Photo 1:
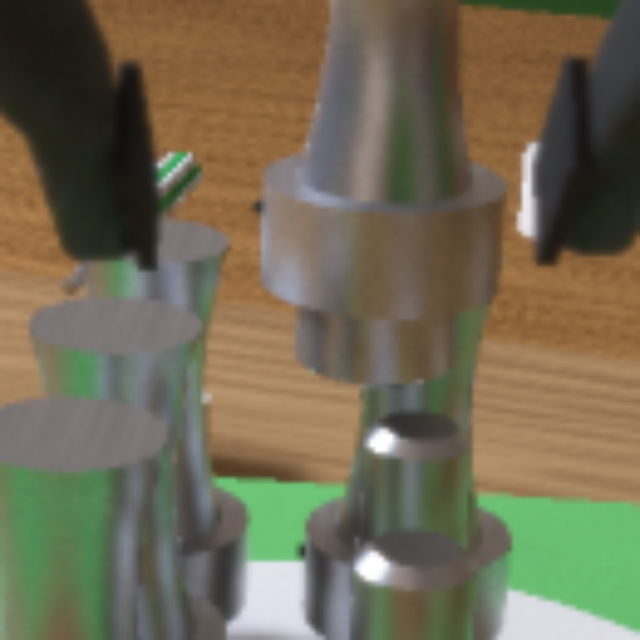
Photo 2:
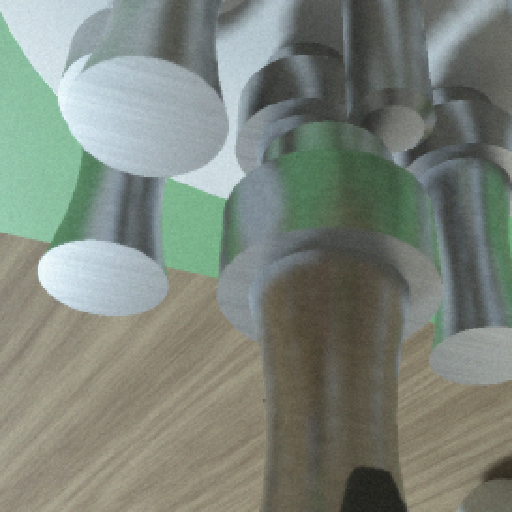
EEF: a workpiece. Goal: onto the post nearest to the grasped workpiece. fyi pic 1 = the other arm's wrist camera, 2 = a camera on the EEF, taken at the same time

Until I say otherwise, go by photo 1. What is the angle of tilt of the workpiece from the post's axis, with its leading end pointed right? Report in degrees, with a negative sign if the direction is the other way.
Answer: 0
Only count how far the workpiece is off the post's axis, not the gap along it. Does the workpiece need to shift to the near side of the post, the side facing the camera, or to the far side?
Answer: near
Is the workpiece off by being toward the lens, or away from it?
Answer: Away from the lens, 9.1 mm.
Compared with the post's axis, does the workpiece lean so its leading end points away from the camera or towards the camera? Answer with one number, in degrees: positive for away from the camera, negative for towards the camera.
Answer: 0
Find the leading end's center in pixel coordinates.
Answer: [374, 358]
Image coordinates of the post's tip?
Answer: [419, 425]
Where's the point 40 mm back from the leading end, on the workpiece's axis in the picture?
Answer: [391, 72]
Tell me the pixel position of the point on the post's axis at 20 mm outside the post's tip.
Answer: [428, 285]
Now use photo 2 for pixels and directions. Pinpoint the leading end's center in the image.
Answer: [326, 170]
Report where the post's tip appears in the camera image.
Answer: [391, 130]
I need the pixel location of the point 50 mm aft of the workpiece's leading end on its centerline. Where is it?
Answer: [332, 456]
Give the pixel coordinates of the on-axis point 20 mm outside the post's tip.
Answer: [400, 223]
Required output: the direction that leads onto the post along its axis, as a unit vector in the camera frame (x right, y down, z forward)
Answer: [0.01, -0.79, 0.61]
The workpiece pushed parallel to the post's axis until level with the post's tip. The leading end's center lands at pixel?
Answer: [326, 144]
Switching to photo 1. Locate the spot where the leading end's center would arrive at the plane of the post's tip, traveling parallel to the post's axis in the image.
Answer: [372, 398]
